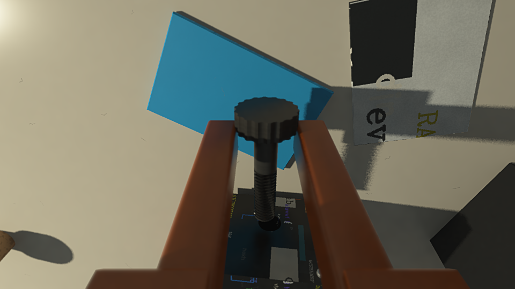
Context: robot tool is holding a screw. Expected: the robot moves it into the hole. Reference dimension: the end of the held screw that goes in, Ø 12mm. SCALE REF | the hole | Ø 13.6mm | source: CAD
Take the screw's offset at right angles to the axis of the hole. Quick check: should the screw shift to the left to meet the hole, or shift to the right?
It should shift to the right.
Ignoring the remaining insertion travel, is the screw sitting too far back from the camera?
No.
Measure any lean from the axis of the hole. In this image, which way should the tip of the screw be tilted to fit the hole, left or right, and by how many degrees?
Left, 2 degrees
